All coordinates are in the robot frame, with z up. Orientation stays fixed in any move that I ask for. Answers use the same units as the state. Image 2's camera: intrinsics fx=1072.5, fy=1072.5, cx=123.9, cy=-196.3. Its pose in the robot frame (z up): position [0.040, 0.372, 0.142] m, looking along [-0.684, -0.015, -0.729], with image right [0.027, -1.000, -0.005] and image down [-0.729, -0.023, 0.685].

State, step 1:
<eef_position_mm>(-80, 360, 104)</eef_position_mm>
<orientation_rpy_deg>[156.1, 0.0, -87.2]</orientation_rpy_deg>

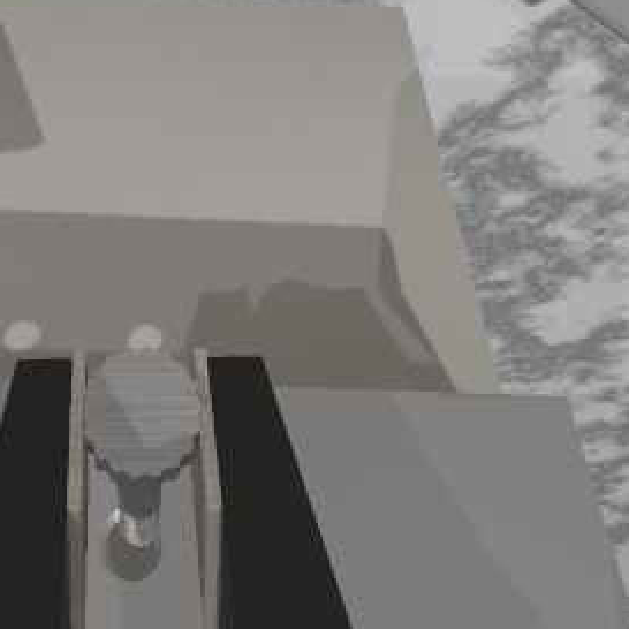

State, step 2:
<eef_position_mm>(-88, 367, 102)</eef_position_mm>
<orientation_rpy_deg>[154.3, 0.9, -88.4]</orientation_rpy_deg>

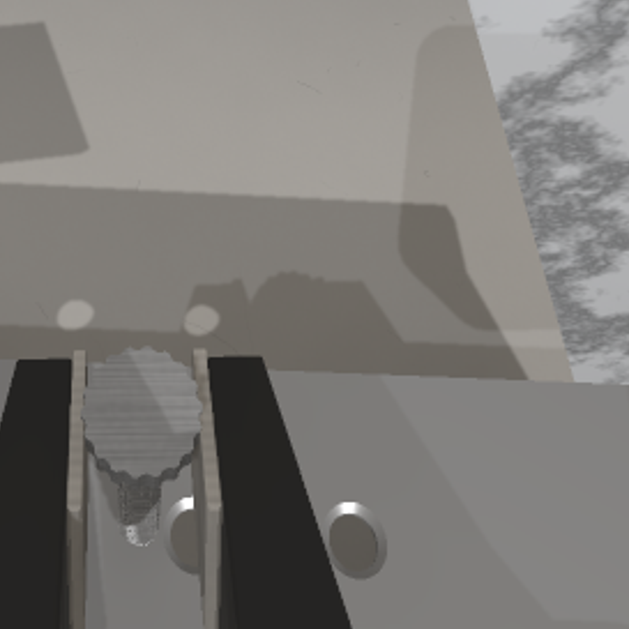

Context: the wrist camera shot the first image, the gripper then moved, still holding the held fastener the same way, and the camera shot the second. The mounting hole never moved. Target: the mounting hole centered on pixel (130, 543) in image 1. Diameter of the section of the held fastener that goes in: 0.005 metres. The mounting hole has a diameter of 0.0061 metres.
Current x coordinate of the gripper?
-88
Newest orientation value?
[154.3, 0.9, -88.4]
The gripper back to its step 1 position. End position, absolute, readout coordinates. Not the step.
(-80, 360, 104)
